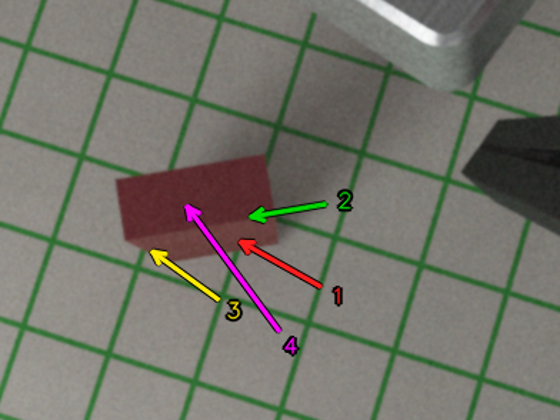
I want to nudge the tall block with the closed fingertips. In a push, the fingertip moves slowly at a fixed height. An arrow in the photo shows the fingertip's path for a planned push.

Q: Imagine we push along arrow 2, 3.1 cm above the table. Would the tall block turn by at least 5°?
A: No.

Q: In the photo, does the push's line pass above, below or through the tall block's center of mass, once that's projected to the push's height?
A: Through it

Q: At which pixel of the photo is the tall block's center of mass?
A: (209, 216)

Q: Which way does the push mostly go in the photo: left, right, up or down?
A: left
